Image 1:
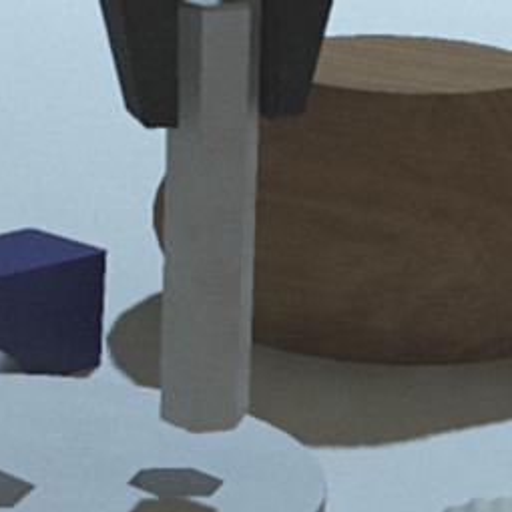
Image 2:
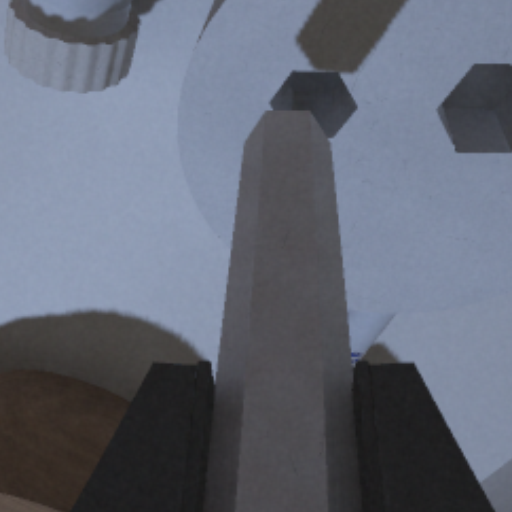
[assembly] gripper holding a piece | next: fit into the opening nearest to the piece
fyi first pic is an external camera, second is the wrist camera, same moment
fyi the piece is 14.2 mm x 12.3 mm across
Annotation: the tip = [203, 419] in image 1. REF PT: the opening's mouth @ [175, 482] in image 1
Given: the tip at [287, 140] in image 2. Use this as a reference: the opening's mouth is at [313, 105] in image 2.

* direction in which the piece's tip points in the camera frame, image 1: [0.04, 0.90, 0.43]
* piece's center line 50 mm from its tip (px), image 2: [284, 396]
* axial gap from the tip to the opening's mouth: 10 mm
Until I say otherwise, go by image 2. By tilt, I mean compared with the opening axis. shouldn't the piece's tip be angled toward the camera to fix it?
yes
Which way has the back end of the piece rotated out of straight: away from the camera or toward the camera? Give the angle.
Toward the camera, 3°
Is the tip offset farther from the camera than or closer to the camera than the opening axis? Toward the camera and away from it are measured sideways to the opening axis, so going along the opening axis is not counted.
farther
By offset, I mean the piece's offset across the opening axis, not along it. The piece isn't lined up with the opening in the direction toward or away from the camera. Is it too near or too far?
Too far
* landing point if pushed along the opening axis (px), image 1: [200, 480]
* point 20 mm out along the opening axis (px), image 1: [182, 361]
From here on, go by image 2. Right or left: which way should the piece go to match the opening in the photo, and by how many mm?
Right, 4 mm
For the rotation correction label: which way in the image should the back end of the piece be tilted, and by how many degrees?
Left, 3°
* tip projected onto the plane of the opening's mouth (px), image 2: [290, 107]
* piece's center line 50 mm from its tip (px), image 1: [212, 112]
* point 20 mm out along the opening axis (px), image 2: [311, 175]
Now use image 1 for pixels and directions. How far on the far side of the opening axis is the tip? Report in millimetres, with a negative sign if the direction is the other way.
2
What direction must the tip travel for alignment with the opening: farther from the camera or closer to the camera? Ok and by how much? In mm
closer, 2 mm
